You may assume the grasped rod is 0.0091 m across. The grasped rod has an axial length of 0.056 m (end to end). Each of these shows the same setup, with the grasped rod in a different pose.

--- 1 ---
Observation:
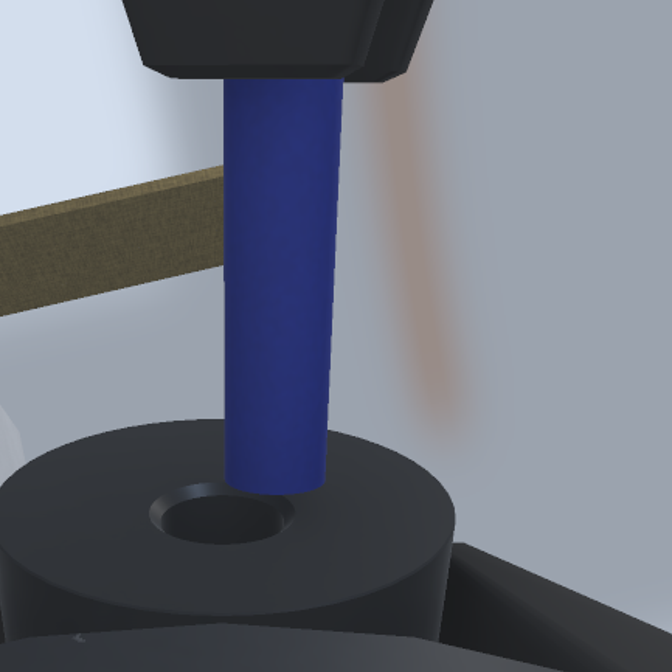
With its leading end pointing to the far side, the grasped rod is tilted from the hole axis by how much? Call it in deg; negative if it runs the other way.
-5
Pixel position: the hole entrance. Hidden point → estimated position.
x=222, y=511

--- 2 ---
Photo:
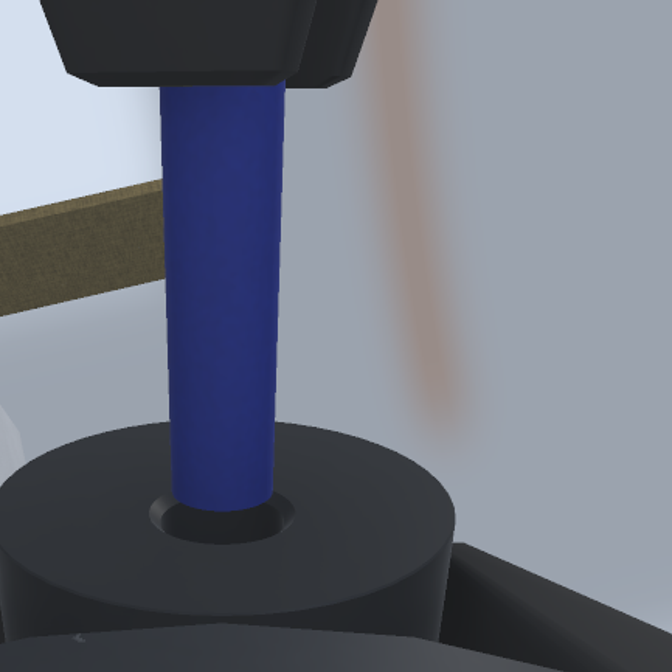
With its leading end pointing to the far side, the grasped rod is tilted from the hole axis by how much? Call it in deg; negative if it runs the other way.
0
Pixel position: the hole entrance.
x=222, y=511

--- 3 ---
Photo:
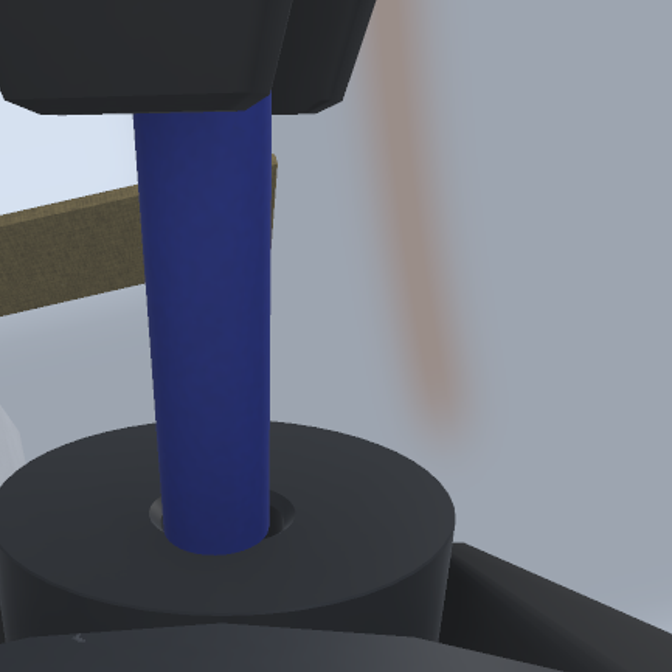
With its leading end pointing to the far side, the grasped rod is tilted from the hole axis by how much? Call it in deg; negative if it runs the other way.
+6
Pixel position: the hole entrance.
x=222, y=511

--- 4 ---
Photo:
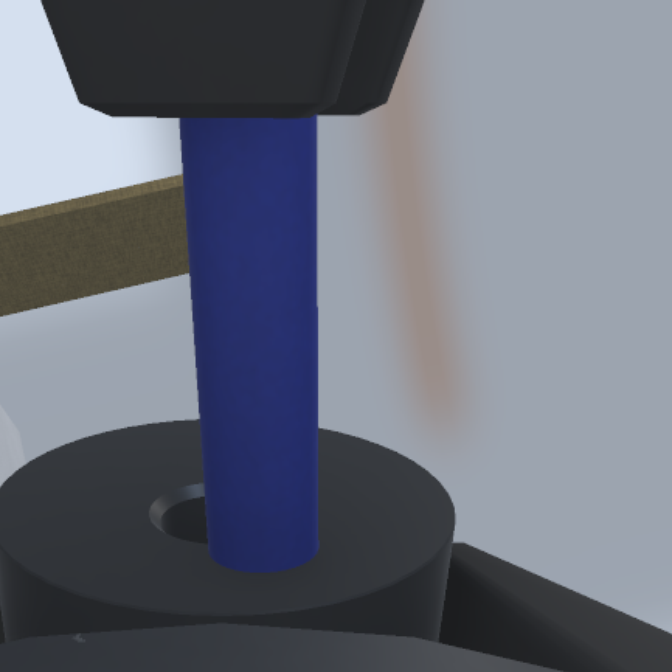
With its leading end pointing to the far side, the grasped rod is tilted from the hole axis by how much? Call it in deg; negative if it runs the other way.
-2
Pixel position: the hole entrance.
x=222, y=511

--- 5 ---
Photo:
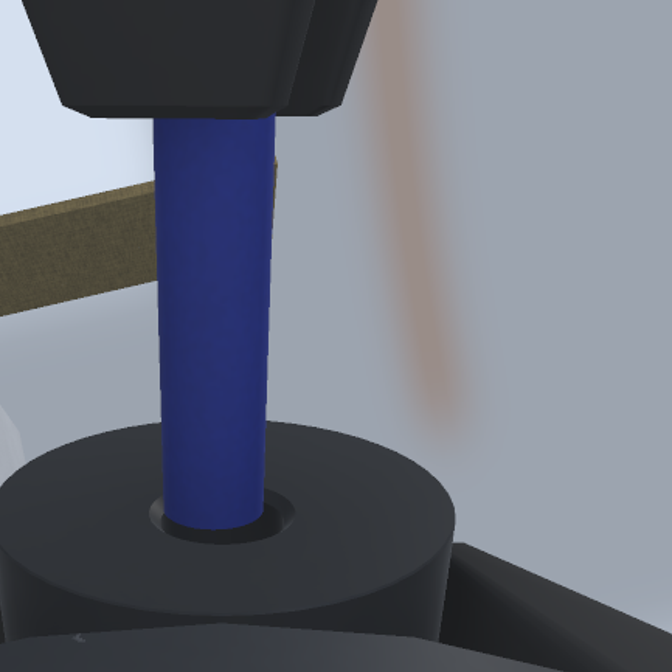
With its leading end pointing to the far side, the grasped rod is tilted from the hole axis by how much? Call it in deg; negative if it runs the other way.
0
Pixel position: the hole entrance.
x=222, y=511

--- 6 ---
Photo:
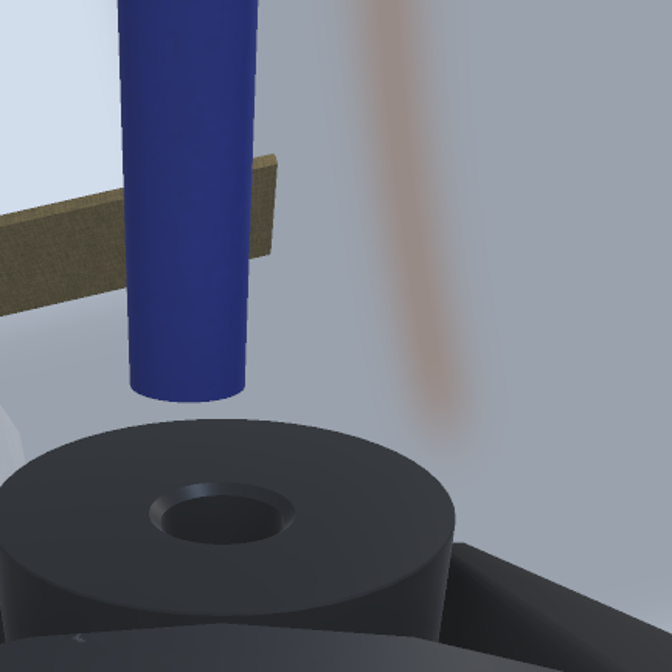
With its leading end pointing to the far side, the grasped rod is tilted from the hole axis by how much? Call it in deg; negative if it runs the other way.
+1
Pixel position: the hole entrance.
x=222, y=511

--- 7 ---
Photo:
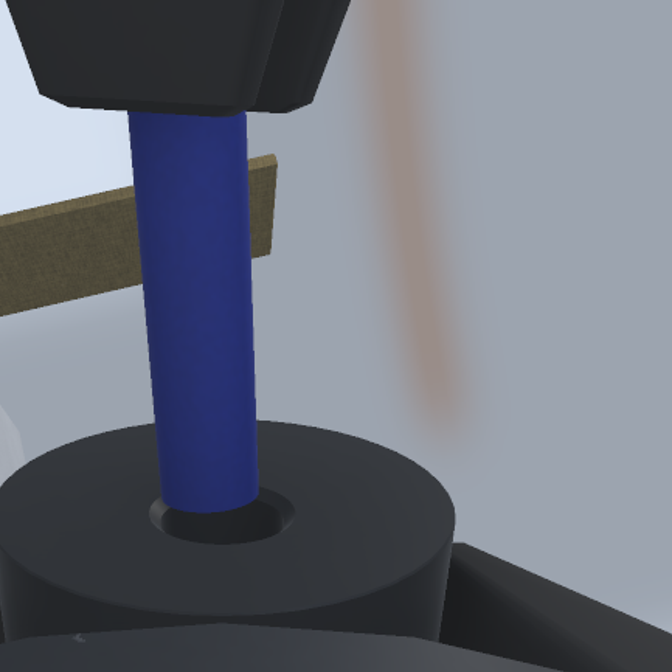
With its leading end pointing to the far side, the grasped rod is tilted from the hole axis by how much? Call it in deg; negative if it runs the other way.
-2
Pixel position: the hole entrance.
x=222, y=511

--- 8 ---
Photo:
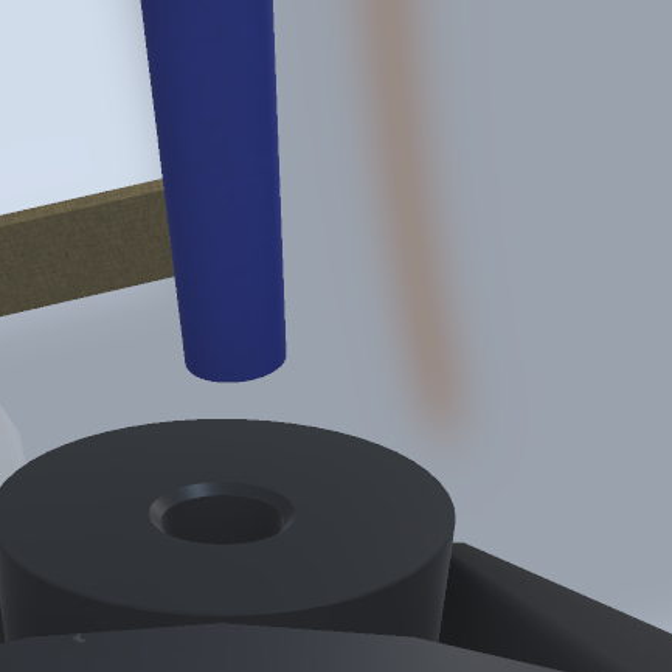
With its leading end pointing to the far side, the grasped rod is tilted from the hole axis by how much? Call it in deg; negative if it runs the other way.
+12
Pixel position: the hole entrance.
x=222, y=511
